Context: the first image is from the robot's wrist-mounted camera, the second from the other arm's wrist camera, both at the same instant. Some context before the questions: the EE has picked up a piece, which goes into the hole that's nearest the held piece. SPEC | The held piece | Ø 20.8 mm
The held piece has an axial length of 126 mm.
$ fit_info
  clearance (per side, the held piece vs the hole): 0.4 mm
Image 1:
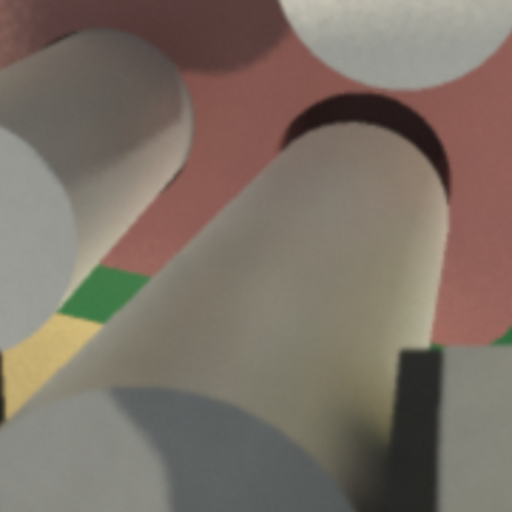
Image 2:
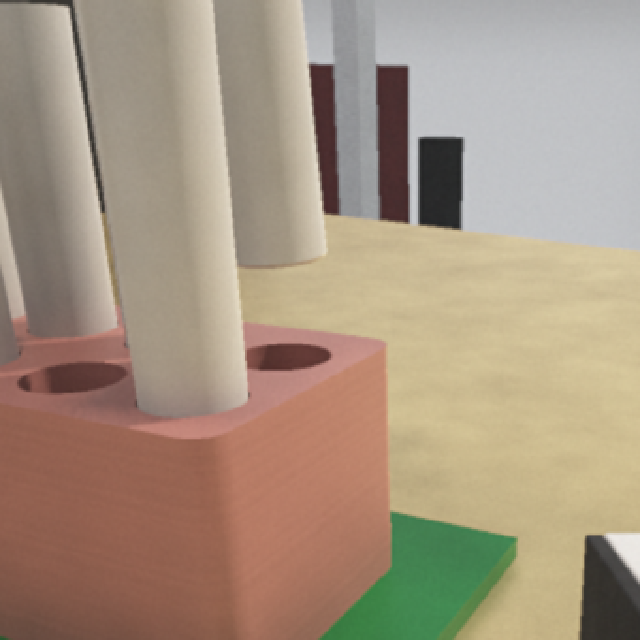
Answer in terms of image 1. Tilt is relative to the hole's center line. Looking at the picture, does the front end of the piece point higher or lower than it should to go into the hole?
lower
